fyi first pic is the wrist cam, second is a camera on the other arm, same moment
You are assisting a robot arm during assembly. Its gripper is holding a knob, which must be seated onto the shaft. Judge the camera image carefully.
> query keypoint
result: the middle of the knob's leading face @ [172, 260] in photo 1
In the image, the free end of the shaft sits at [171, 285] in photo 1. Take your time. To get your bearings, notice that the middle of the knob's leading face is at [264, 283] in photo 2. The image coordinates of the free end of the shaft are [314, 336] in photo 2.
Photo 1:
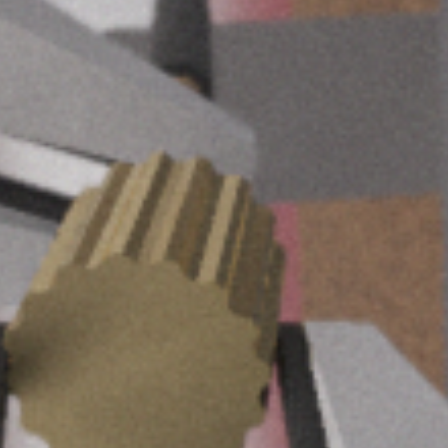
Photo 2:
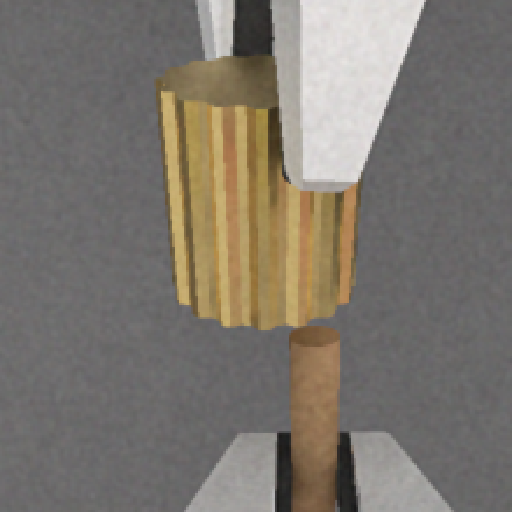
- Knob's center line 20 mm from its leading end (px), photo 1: [137, 368]
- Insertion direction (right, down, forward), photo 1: [0.05, -0.44, 0.90]
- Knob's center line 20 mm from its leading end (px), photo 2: [262, 97]
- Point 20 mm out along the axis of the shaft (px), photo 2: [314, 162]
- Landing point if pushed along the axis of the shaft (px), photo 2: [266, 342]
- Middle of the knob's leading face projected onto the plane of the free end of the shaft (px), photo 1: [173, 228]

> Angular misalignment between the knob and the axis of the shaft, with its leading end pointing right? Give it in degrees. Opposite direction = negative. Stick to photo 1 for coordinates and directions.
+7

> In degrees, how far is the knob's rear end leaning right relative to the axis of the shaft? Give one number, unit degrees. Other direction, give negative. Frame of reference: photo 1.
-7

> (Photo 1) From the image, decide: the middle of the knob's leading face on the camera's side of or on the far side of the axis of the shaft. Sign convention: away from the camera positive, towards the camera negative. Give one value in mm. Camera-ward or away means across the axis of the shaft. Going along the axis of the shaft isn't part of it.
-6.0

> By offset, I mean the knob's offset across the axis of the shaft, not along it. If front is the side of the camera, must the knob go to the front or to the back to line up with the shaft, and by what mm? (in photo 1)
To the back, 6.0 mm.

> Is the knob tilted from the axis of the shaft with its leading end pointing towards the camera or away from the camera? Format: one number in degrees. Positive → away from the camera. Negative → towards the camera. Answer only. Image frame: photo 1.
0

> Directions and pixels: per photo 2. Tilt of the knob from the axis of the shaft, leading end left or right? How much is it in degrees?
Left, 1°
